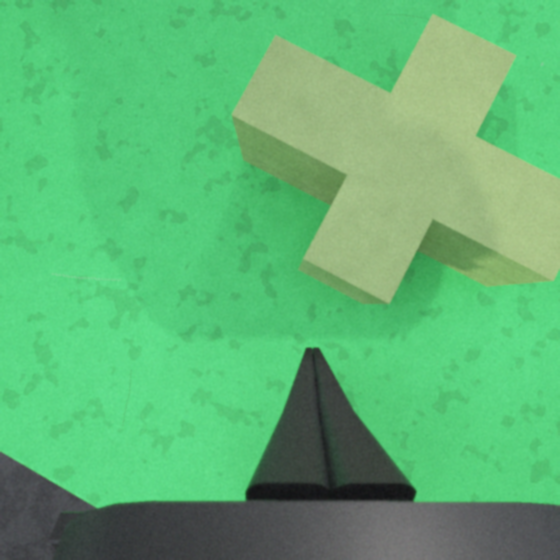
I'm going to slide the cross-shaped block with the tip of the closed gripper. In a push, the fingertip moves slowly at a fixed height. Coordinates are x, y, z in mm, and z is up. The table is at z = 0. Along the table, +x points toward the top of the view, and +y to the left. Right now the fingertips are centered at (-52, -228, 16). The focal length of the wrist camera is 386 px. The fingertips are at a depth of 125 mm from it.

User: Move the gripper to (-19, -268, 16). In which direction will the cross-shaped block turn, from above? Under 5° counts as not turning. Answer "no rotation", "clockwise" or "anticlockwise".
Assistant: anticlockwise
